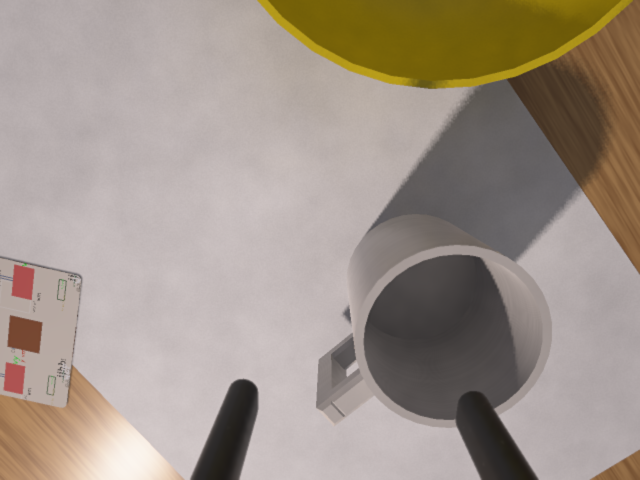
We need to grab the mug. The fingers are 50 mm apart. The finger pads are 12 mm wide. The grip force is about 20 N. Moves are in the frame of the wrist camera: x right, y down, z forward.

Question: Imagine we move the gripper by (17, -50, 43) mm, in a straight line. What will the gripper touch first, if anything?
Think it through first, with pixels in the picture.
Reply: Path of the gripper's tip: (356, 403) to (394, 217)
Height above the table: 131 mm to 78 mm
Nothing is in the way.
Answer: Nothing
